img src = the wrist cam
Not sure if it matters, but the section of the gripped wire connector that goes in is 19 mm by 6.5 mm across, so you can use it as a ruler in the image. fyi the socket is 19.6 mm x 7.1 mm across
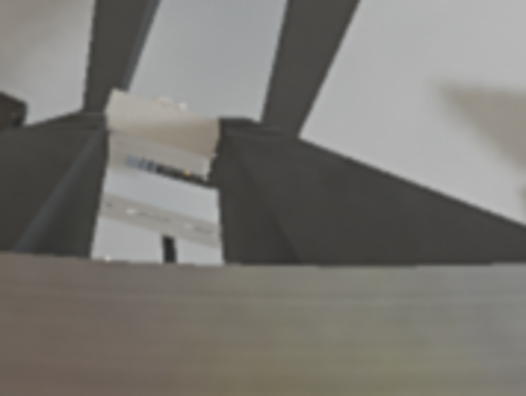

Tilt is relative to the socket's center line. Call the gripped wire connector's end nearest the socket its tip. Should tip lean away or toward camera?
toward
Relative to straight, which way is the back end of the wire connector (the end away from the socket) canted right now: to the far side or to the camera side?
Camera side
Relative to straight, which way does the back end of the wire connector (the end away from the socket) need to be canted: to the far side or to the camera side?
Far side
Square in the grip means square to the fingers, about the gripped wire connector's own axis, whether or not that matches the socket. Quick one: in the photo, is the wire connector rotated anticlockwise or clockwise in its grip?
It's rotated clockwise in its grip.
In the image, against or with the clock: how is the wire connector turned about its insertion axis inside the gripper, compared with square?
with the clock
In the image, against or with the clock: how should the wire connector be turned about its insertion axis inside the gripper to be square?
against the clock
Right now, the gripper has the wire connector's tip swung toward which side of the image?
Right
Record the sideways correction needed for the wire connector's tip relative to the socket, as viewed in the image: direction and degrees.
Left, 3°
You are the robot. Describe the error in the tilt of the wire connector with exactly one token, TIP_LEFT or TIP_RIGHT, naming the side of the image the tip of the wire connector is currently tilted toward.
TIP_RIGHT
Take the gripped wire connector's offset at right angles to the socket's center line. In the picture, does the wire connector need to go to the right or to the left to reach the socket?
It needs to go to the right.
